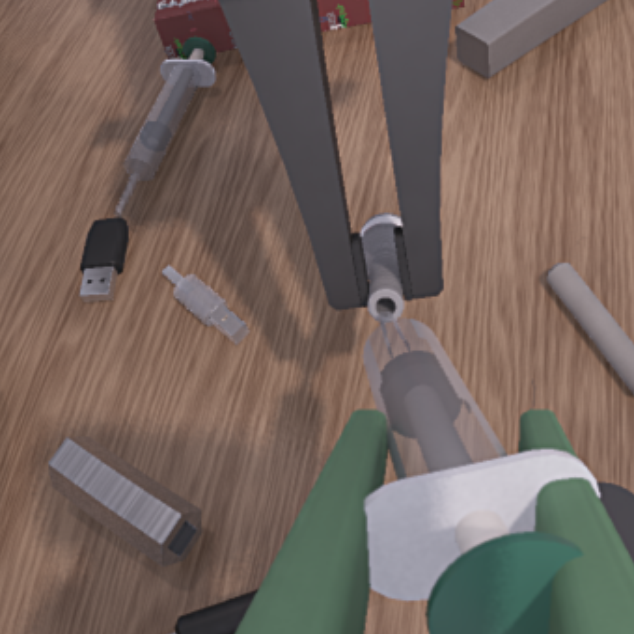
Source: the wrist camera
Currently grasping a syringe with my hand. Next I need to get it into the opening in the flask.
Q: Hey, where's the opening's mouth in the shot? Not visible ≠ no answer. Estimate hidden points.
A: [385, 306]
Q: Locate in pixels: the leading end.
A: [386, 318]
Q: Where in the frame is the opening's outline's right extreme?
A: [396, 306]
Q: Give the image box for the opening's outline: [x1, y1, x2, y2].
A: [375, 296, 396, 316]
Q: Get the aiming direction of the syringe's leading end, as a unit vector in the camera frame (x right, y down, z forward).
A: [-0.20, -0.13, 0.97]
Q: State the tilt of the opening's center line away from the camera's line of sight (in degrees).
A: 18°
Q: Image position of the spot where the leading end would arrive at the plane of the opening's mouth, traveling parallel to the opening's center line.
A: [386, 314]
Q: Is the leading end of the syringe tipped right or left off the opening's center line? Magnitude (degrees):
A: Left, 7°
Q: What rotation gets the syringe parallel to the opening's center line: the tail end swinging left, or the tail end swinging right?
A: Left
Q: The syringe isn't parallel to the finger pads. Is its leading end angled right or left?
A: Left
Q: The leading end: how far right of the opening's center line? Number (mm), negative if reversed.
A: 0.1
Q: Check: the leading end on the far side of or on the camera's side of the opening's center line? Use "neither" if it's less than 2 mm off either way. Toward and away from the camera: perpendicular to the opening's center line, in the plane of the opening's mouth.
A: neither
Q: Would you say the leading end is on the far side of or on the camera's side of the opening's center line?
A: Far side
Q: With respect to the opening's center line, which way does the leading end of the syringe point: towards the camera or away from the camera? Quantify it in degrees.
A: Away, 2°
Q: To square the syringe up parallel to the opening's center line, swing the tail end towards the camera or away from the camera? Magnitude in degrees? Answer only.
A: Away, 2°
